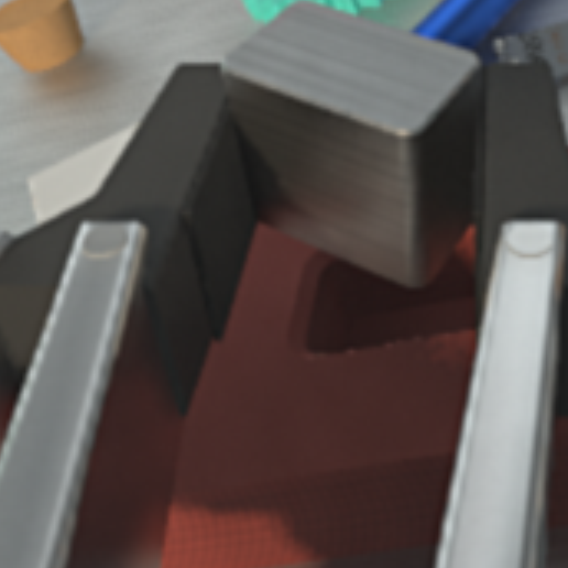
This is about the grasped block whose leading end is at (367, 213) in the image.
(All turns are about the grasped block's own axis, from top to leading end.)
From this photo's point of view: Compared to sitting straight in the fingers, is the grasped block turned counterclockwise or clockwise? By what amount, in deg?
clockwise, 27°
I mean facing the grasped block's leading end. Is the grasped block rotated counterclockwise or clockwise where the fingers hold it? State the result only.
counterclockwise
